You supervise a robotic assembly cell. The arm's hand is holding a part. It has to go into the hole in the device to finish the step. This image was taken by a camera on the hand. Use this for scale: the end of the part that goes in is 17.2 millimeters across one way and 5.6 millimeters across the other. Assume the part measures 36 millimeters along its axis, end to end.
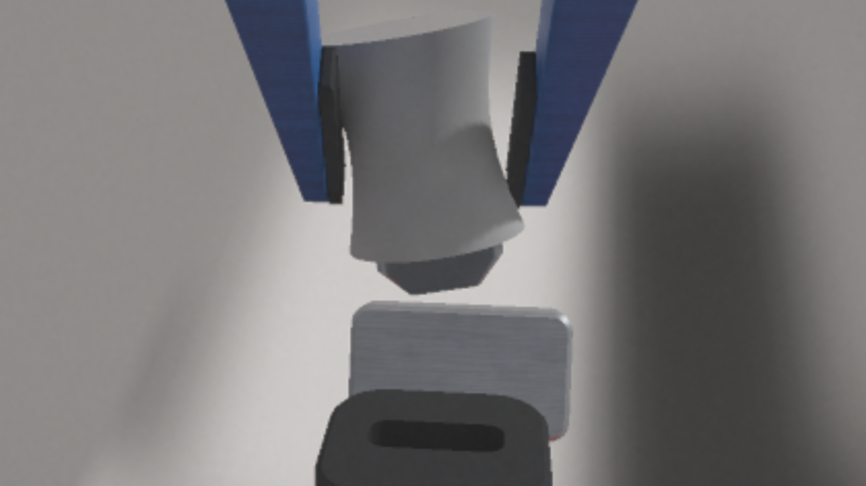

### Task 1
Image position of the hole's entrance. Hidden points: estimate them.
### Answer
[436, 435]
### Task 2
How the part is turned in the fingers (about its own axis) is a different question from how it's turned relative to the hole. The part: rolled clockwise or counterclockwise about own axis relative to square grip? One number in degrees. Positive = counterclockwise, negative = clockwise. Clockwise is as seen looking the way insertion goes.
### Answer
0
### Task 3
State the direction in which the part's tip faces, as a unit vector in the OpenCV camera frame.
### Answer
[0.16, 0.94, 0.31]
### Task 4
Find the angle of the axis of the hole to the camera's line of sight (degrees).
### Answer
61 degrees
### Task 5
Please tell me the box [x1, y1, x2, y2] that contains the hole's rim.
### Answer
[365, 418, 504, 453]
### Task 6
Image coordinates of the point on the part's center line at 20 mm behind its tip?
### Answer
[421, 146]
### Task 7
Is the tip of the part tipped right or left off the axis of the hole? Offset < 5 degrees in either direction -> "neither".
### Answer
Right
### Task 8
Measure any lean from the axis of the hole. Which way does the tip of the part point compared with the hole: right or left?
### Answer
Right
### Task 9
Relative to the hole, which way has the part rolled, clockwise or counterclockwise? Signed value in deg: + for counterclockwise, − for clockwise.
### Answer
3
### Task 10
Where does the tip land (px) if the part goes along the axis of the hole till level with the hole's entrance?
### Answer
[440, 438]
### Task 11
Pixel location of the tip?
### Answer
[444, 286]
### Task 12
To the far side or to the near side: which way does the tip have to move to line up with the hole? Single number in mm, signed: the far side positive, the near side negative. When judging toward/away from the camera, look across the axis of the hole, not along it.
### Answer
0.7
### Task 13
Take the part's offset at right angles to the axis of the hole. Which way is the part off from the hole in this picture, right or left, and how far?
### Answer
Right, 0.6 mm
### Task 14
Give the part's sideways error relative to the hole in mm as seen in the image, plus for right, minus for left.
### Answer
+0.6 mm
